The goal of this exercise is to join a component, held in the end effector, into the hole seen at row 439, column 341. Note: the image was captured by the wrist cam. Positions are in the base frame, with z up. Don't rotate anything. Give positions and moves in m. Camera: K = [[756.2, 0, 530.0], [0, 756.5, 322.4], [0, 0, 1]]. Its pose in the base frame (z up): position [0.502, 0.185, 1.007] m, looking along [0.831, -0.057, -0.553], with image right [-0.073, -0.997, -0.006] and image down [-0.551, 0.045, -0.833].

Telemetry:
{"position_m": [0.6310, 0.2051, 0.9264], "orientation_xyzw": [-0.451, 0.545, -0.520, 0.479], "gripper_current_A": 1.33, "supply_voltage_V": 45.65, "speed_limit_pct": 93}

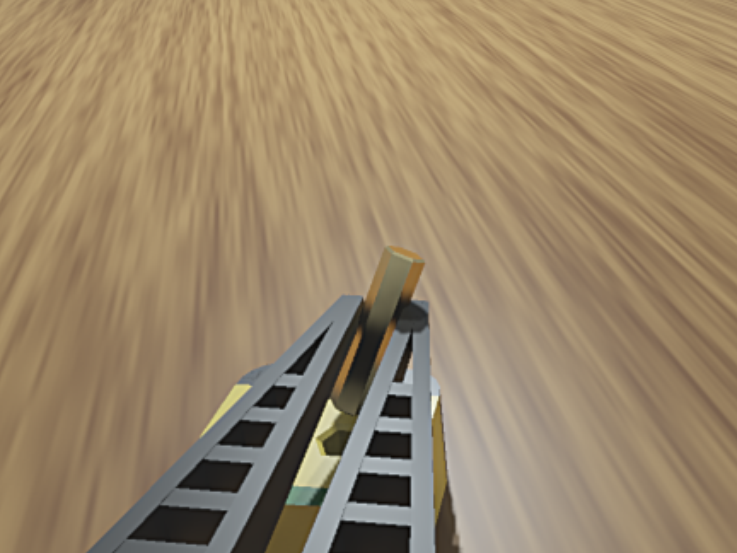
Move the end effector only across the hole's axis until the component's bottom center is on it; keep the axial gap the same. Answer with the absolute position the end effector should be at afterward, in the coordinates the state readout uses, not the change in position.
[0.6235, 0.2055, 0.9264]
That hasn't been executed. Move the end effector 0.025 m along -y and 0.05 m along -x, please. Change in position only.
[-0.0500, -0.0250, 0.0000]
